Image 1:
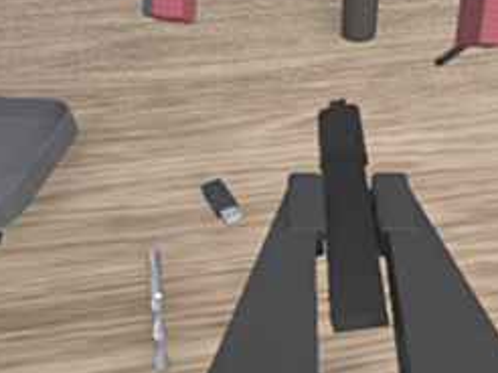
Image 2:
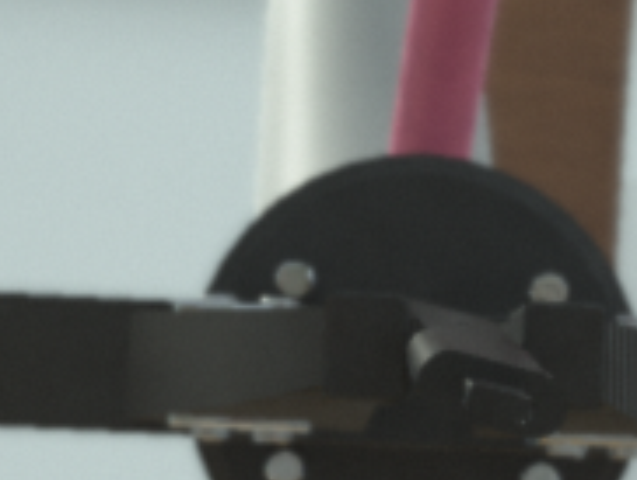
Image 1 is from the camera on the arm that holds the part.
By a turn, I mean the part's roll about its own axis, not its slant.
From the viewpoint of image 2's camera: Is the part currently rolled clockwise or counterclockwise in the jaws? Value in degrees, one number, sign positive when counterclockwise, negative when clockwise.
-13
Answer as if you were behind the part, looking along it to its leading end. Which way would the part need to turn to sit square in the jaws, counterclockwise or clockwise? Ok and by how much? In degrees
clockwise, 13 deg
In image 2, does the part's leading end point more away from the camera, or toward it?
toward
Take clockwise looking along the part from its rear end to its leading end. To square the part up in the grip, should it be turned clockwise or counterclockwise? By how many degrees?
clockwise, 13 deg
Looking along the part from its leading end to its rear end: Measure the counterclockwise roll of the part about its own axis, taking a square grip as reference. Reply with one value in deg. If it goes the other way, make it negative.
-13
